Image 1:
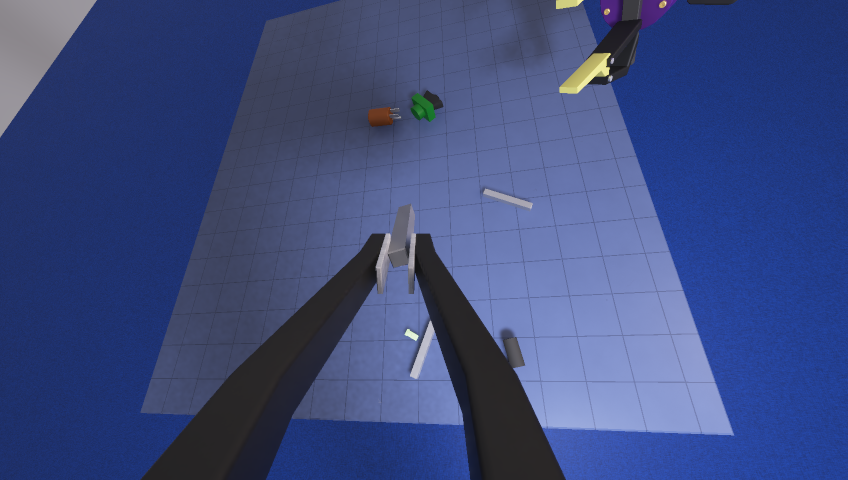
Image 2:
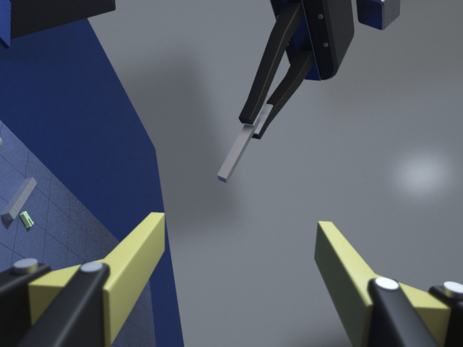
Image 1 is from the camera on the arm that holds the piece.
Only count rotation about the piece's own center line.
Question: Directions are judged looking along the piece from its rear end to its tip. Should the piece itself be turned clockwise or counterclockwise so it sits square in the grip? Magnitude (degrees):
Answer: 17° clockwise
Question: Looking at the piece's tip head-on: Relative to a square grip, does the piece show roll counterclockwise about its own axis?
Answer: no
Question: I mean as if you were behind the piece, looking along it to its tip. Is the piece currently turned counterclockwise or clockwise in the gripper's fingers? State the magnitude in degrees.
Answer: 17° counterclockwise
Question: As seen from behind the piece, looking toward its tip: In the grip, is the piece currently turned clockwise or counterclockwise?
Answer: counterclockwise
